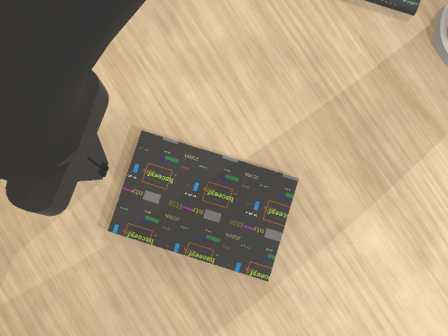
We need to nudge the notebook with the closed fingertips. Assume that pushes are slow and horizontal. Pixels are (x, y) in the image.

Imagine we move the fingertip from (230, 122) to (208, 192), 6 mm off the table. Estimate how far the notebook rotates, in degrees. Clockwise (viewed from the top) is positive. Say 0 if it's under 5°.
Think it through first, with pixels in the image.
In the image, it goes mostly down.
The center of mass is at (204, 205).
The push's line passes through the center of mass.
Pushing down, through the center of mass, slides it with almost no turn.
Answer: 0
